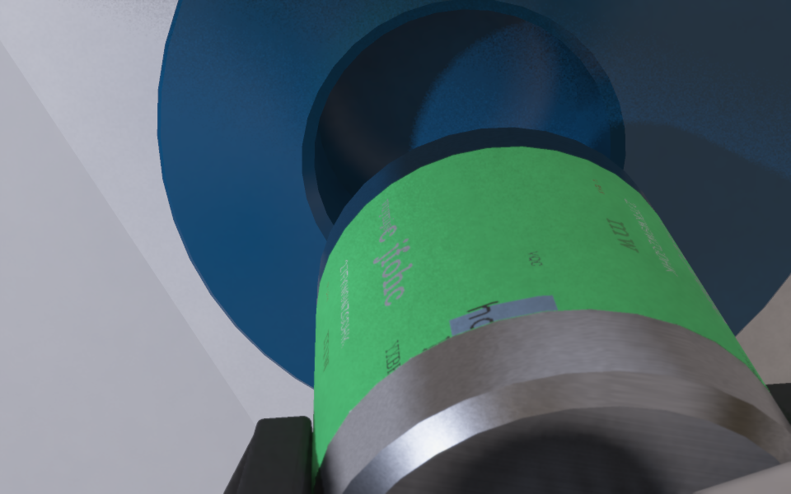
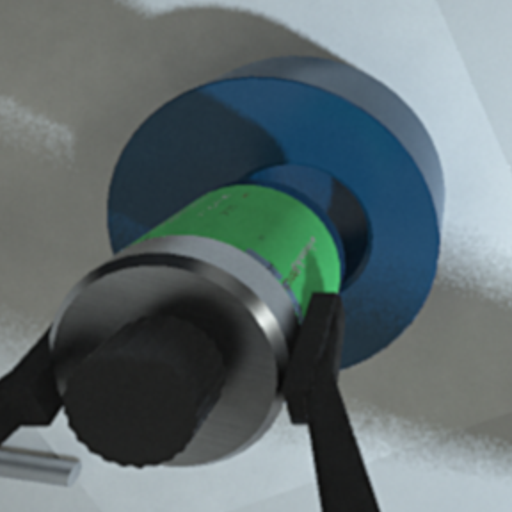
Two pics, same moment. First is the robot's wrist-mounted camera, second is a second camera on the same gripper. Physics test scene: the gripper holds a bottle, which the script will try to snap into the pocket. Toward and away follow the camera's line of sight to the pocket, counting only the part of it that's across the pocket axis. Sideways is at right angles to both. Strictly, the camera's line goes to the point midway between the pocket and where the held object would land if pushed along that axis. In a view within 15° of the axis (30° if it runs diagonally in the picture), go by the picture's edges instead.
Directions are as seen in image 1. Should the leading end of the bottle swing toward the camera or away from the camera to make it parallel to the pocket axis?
Away
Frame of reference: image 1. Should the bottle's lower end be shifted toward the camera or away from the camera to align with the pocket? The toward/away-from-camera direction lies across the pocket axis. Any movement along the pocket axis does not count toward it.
Toward
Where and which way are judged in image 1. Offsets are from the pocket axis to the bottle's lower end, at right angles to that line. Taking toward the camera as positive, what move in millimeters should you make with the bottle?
7.1 mm
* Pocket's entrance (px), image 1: (464, 163)
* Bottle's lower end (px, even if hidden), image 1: (490, 281)
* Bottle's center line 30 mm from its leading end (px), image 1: (527, 418)
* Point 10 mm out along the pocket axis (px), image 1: (471, 185)
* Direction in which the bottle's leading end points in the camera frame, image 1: [-0.06, -0.49, 0.87]
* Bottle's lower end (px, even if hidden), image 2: (263, 257)
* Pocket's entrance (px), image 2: (295, 235)
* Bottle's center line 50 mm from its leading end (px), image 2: (178, 354)
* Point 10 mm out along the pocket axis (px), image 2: (286, 248)
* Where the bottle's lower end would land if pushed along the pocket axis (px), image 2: (292, 215)
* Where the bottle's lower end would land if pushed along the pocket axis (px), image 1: (466, 204)
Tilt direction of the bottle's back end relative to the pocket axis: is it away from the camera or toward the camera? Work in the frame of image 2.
Toward
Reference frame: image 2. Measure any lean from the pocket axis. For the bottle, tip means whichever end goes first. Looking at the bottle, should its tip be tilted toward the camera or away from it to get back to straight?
toward
